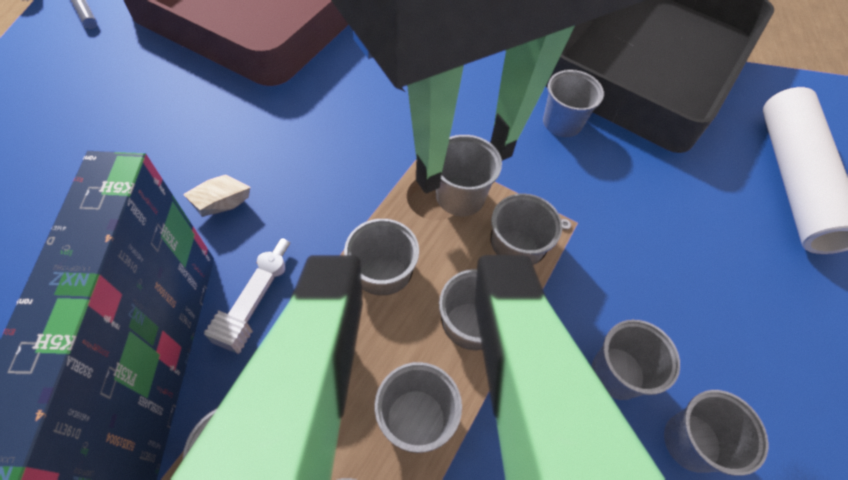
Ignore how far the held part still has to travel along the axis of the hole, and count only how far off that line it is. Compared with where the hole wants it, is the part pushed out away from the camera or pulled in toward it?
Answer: Pushed out

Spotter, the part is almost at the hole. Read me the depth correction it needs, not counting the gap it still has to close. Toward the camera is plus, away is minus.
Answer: +2.5 mm

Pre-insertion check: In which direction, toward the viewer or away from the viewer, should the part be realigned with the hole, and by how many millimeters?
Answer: Toward the viewer, 2.5 mm

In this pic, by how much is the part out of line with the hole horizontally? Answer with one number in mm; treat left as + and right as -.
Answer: -13.7 mm
